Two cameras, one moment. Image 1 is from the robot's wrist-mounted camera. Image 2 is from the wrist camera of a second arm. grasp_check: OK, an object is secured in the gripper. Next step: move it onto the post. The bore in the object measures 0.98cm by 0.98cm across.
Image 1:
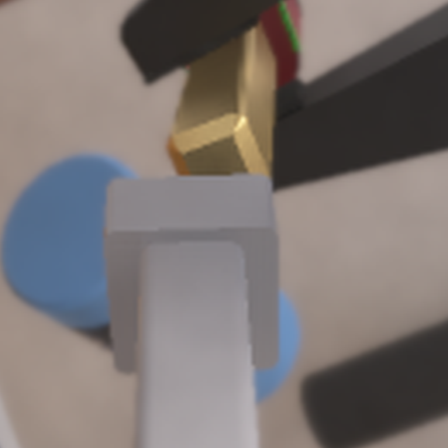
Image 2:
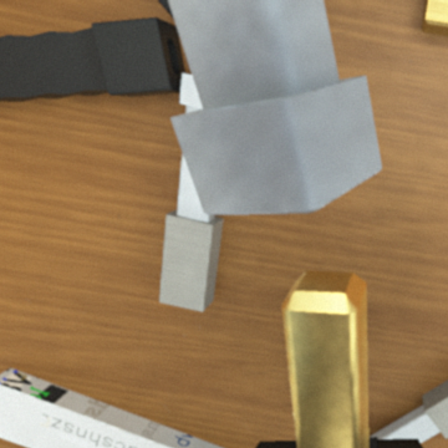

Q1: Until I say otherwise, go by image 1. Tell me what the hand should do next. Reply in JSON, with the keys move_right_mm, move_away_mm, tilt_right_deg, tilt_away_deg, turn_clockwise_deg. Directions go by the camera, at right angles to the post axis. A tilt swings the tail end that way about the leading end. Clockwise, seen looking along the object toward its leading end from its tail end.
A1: {"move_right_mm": 1.2, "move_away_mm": -5.1, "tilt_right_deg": -6, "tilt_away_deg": -8, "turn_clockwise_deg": -21}

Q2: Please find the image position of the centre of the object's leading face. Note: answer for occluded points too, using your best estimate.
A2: (192, 245)

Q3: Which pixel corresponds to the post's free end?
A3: (217, 169)

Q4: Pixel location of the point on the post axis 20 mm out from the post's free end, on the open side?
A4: (206, 238)

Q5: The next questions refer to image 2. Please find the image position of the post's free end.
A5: (325, 281)

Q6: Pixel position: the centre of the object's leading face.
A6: (296, 191)

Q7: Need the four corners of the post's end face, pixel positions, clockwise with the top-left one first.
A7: (306, 269), (354, 272), (345, 294), (293, 291)

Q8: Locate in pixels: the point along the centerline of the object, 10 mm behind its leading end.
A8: (272, 100)

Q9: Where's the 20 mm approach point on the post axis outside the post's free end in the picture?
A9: (314, 99)

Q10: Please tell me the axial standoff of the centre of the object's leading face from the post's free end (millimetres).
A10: 10

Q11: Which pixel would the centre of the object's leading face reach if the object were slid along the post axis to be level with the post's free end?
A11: (302, 267)

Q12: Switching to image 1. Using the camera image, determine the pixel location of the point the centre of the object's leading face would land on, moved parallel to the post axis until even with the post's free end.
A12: (198, 212)

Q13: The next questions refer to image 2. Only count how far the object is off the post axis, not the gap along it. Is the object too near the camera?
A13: No

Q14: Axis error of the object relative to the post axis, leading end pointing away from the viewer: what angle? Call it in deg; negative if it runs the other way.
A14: -2

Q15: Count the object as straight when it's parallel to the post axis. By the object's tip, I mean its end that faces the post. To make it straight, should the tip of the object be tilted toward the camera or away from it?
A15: The tip should be tilted 2° away from the camera.

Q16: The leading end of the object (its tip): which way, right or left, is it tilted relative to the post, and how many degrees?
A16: Right, 10°

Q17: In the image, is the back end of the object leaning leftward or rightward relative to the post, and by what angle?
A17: Leftward, 10°
